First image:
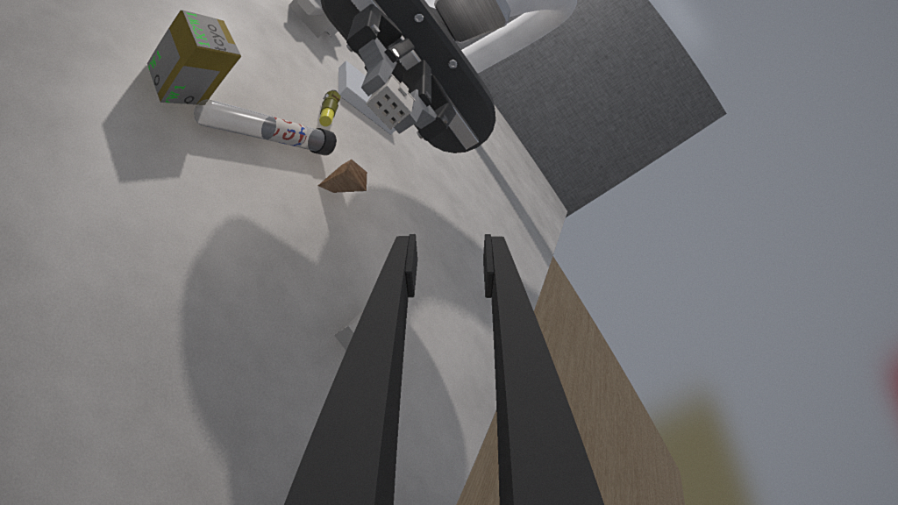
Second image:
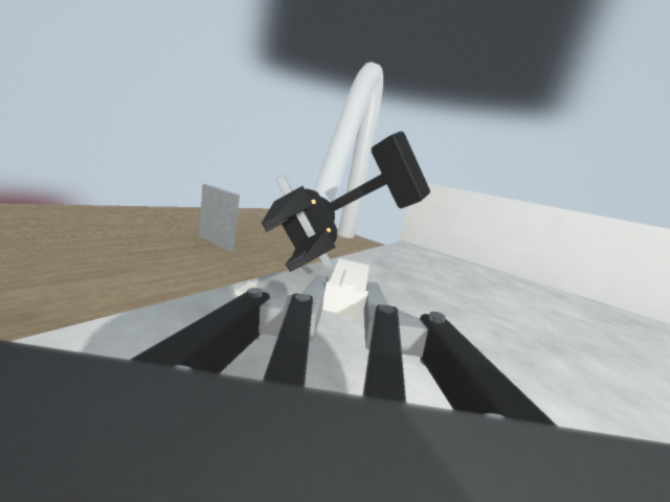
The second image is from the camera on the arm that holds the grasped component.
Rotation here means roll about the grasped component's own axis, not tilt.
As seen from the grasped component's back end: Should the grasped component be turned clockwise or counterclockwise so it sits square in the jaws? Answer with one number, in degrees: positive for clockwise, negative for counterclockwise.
-5

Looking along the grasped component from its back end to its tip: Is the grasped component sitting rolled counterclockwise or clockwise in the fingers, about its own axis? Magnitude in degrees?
5° clockwise

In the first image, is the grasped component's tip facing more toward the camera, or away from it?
Toward

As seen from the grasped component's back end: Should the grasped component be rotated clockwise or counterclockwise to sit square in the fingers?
Counterclockwise

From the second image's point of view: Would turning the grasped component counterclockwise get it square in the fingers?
Yes
